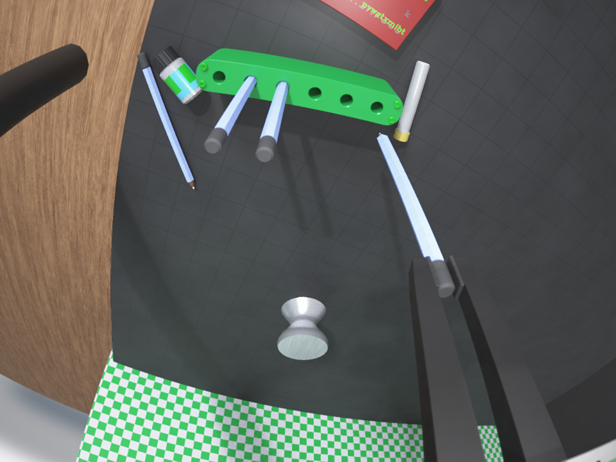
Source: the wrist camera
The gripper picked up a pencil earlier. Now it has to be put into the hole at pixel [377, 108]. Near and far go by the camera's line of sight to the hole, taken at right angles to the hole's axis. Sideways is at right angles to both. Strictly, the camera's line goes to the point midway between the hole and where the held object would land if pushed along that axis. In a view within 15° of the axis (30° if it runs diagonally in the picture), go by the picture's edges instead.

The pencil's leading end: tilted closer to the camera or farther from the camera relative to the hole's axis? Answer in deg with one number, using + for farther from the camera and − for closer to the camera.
+1
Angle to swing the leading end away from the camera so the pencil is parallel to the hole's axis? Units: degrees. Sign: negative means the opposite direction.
-1
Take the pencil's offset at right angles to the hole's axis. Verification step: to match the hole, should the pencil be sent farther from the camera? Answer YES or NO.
NO
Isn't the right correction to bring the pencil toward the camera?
Yes
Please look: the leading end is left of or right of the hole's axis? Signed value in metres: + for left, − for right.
+0.0057
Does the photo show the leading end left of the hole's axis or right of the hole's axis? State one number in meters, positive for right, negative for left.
-0.0057
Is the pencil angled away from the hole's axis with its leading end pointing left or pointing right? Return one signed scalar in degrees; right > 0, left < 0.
-1
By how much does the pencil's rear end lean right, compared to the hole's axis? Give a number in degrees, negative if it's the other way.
+1
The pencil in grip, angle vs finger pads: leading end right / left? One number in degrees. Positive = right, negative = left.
-1
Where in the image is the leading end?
[379, 133]
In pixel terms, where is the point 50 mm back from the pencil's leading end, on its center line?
[396, 169]
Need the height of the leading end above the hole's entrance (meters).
0.0179 m
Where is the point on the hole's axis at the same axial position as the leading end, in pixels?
[381, 117]
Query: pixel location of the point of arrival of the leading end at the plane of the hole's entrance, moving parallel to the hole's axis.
[375, 123]
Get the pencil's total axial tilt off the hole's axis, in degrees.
1°
